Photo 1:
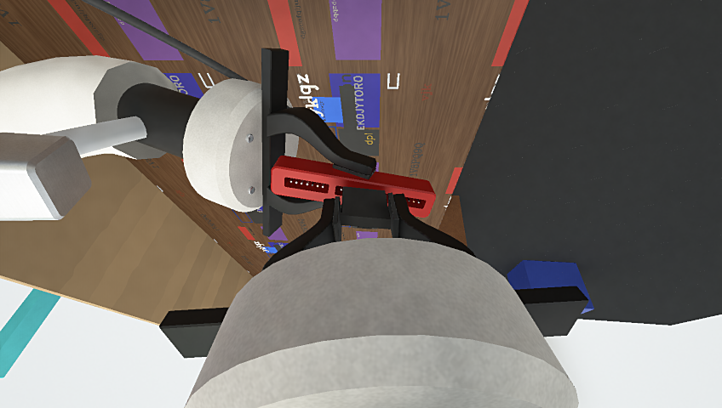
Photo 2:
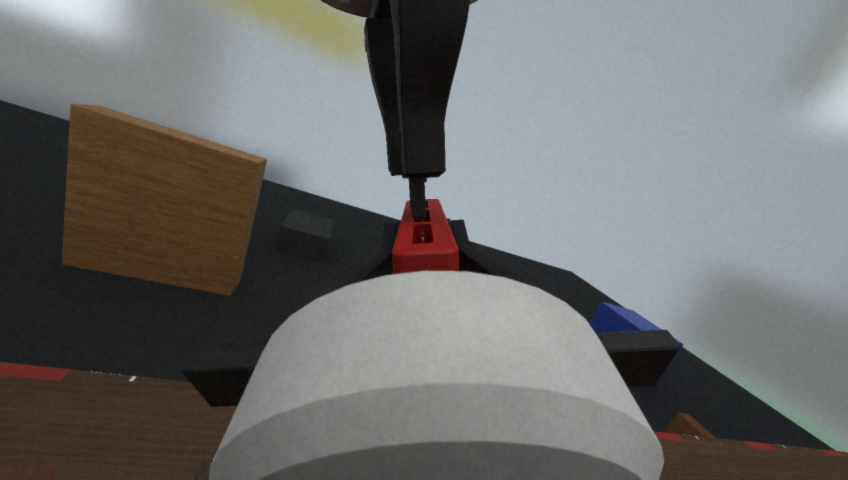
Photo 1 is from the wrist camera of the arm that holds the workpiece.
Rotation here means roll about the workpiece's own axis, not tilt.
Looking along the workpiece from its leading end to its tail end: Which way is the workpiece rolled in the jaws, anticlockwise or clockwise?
anticlockwise
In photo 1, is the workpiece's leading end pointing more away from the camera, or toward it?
away
